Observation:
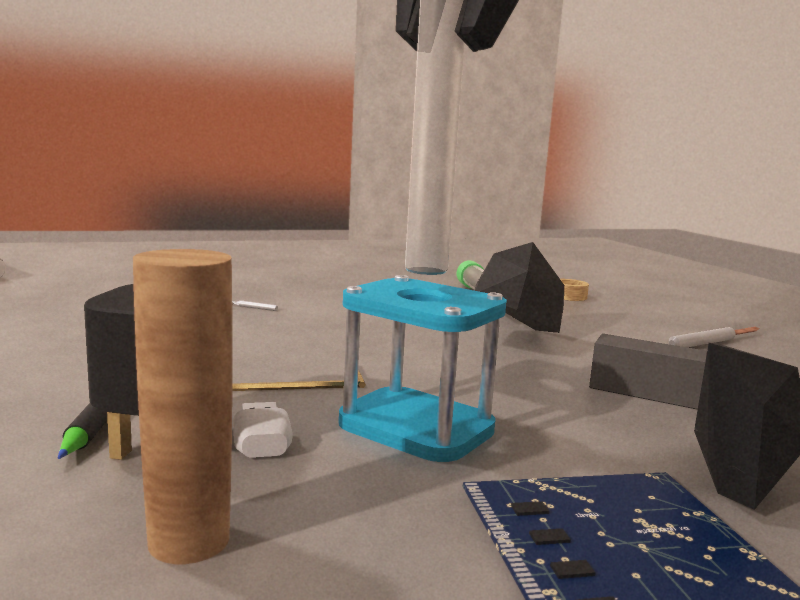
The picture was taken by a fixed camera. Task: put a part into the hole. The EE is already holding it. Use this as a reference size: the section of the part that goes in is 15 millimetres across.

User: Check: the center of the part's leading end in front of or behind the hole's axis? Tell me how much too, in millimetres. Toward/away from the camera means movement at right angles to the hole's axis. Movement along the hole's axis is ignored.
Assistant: 0 mm
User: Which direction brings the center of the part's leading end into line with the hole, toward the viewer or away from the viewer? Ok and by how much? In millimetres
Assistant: 0 mm
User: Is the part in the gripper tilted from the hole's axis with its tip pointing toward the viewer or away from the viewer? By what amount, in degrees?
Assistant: 0°
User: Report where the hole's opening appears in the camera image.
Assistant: (424, 294)
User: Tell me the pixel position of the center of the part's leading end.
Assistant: (426, 270)
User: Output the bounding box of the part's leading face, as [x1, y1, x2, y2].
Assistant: [406, 266, 445, 274]
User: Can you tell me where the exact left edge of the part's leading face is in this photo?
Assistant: (406, 269)
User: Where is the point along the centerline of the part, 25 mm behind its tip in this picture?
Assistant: (430, 198)
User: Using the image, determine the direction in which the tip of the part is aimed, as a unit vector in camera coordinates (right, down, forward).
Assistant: [-0.06, 0.97, 0.24]
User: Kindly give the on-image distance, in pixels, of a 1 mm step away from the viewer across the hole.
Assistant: 0.7
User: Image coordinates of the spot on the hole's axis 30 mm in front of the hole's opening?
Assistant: (429, 209)
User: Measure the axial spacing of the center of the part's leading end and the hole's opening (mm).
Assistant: 9
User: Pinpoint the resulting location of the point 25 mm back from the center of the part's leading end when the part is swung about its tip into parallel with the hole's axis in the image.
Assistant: (430, 198)
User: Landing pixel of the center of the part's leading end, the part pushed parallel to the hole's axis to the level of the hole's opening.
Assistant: (424, 294)
